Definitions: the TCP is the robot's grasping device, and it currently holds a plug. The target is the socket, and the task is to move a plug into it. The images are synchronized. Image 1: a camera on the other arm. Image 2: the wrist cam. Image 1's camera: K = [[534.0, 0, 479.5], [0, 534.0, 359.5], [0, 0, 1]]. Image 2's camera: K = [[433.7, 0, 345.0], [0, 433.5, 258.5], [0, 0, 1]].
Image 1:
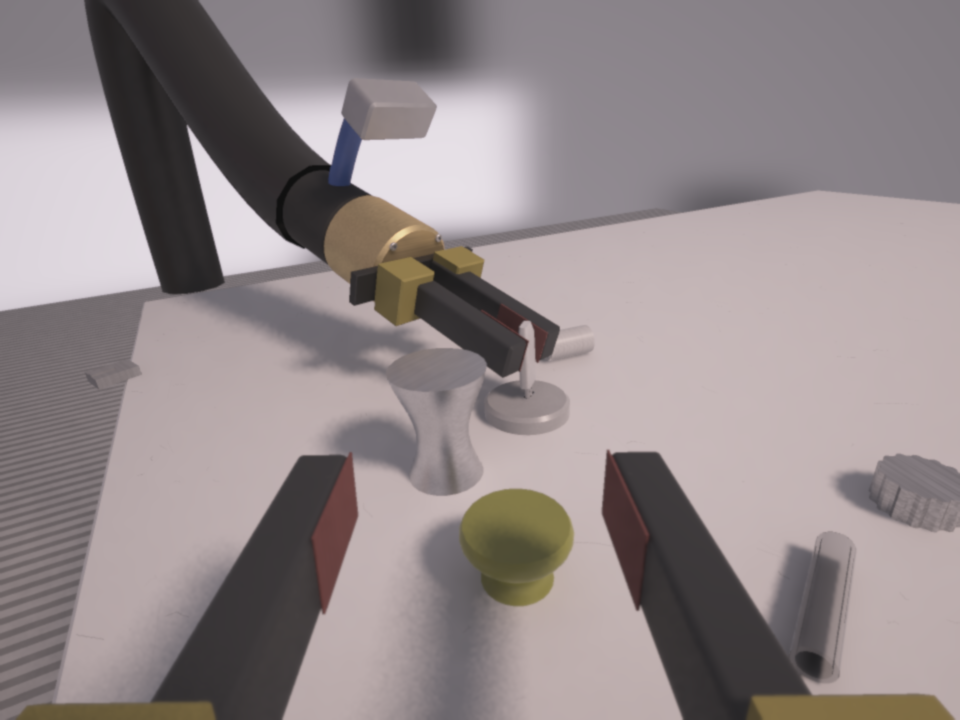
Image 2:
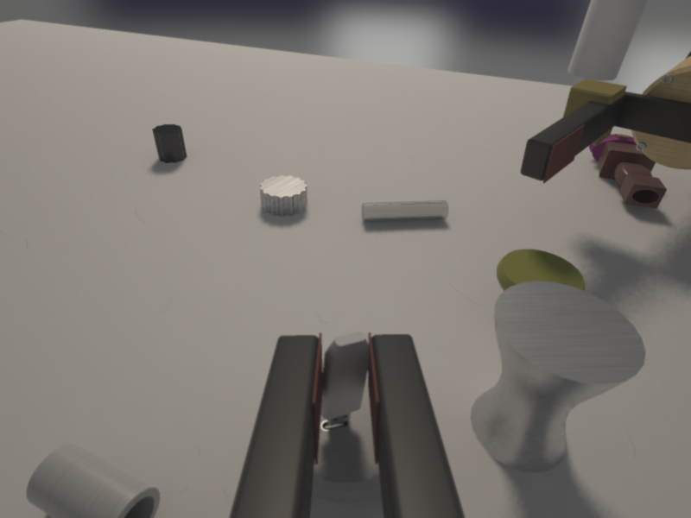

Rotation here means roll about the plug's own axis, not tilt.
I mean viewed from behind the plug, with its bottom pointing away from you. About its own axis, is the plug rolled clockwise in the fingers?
no
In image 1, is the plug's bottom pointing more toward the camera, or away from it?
away
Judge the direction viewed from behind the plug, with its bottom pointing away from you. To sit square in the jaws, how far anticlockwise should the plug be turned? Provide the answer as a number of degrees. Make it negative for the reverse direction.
-22
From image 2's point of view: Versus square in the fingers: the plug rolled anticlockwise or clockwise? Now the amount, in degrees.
22° anticlockwise
